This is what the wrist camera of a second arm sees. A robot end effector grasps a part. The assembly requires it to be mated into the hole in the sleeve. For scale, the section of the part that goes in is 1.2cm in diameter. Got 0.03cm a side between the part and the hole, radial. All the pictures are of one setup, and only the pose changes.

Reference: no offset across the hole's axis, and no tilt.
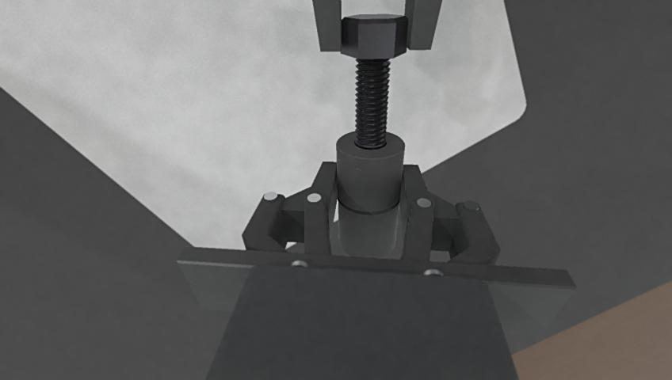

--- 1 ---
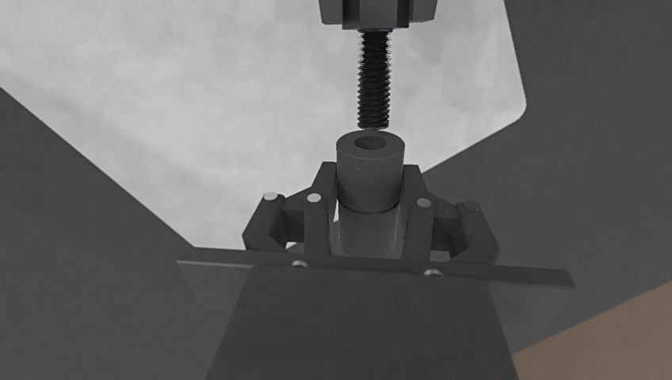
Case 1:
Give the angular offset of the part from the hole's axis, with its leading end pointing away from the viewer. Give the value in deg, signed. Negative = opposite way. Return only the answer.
-7.9

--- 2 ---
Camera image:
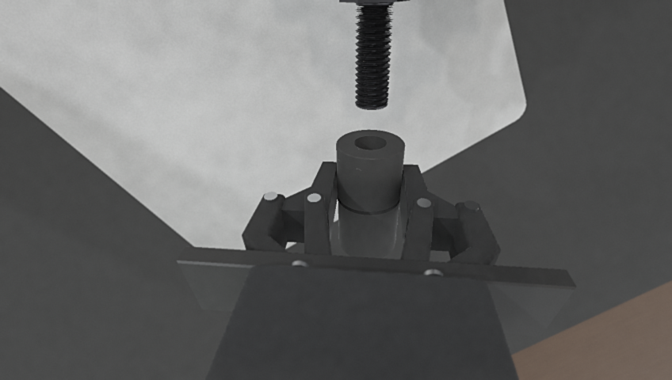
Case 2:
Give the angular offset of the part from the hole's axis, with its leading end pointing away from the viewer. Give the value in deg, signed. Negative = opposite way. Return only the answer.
-0.4

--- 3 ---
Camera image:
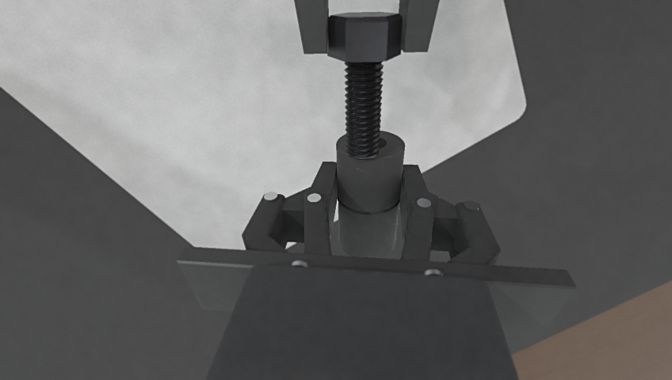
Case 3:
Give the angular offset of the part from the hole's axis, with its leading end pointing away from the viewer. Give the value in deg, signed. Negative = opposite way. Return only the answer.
0.0

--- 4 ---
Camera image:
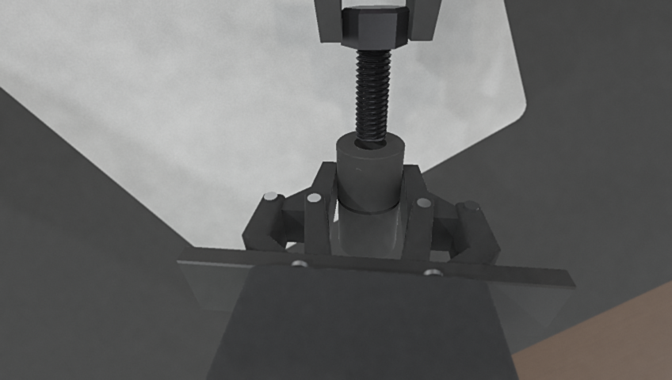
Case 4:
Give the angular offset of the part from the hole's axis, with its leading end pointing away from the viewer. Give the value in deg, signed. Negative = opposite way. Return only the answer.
0.0

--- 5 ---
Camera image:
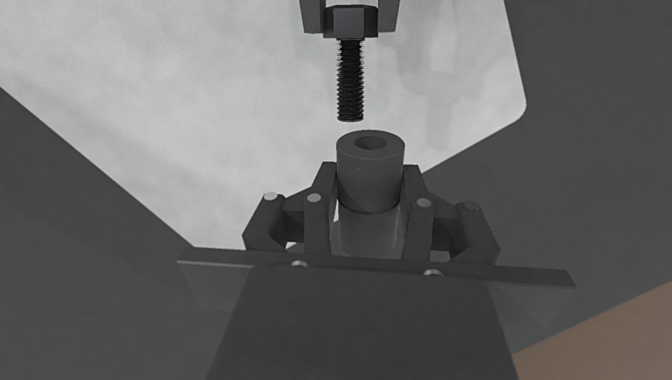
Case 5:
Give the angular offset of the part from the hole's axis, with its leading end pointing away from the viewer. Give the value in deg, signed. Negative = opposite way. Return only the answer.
-8.1

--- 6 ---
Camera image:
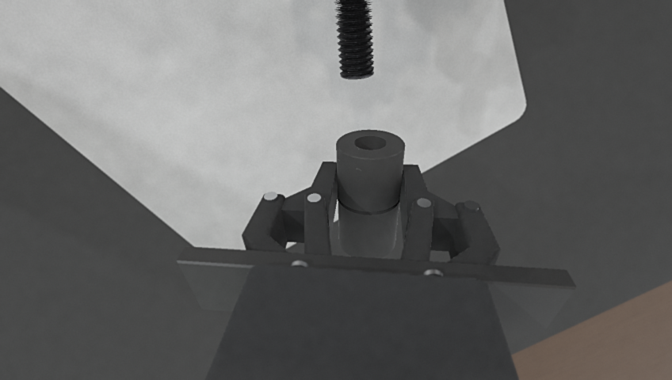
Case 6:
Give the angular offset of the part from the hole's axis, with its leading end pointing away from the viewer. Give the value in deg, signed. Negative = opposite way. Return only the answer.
0.5

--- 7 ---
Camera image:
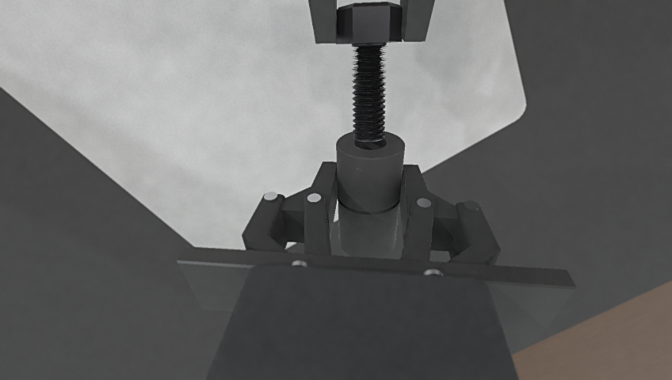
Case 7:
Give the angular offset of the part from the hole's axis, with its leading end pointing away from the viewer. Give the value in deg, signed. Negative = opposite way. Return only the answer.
-9.3
